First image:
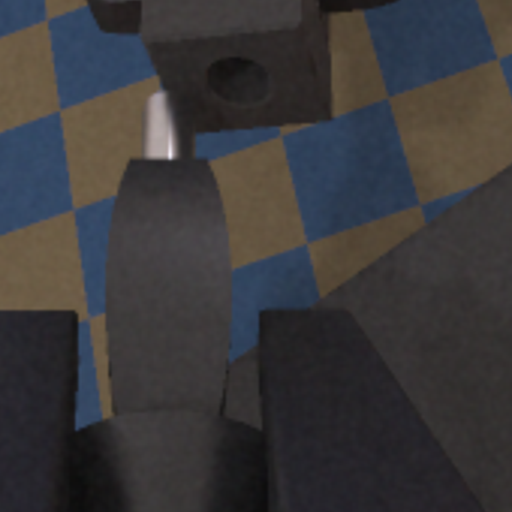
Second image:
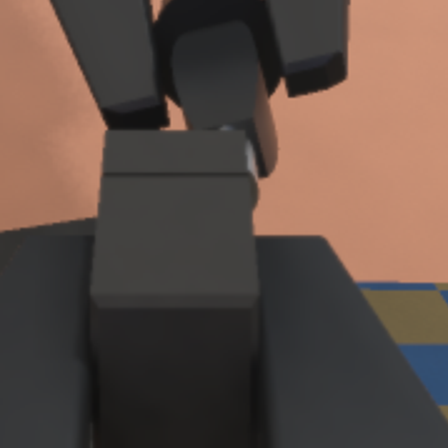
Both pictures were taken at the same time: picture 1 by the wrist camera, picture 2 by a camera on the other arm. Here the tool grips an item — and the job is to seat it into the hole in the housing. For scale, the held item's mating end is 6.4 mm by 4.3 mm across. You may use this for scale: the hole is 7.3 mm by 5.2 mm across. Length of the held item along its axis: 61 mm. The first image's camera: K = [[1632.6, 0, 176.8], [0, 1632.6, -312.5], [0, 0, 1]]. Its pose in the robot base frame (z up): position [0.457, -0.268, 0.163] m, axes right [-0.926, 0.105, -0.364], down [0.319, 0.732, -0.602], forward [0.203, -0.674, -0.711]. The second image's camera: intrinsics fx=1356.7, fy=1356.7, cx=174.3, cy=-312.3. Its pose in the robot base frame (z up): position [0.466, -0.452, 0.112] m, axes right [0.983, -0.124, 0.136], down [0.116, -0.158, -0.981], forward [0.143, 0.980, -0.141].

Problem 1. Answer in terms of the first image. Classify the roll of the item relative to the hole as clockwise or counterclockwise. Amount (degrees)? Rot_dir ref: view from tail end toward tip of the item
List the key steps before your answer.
Across its tip, its midline runs from (142, 110) to (194, 110)
Matched to the hole, that would run from (143, 113) to (194, 106)
So it's rolled about 14° clockwise
=> clockwise, 14 degrees
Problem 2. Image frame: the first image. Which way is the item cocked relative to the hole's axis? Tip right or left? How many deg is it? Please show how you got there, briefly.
Tip at (168, 110)
30 mm back along its center line: (168, 496)
If it were straight, that would be at (152, 494)
The difference has a component of 16.0 px right
At about 14.43 px/mm, that's 16.0 / 14.43 = 1.1 mm
Its tail end leans asin(1.1 / 30) = 2° that way, so its tip points left
=> left, 2 degrees
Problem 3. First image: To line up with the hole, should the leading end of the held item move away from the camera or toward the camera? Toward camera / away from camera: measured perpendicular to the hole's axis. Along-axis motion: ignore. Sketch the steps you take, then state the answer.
The first image: tip at (168, 110), hole at (239, 83)
The second image: tip at (236, 189), hole at (174, 199)
Let g be the gap along the axis, d the offset away from the first image's camera, and s the offset to the right in the first image
s ≈ -5.8 mm
In the first image it looks 2.2 mm out along the axis: 0.85 g + 0.52 d + 0.01 s = 2.2
In the second image it looks 0.8 mm out along the axis: 0.56 g - 0.8 d - 0.19 s = 0.8
Solving: g = 1.7 mm, d = 1.6 mm
=> toward
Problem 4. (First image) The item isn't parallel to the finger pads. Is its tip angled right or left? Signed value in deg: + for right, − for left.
0
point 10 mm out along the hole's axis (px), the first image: (238, 196)
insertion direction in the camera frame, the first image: [0.03, -0.70, 0.71]
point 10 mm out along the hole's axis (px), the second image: (174, 140)
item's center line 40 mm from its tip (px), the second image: (211, 4)
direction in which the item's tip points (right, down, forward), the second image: [0.03, 0.22, -0.98]
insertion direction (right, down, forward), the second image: [0.00, 0.23, -0.97]
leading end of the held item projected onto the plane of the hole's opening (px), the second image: (237, 200)
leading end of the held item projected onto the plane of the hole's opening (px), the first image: (169, 91)
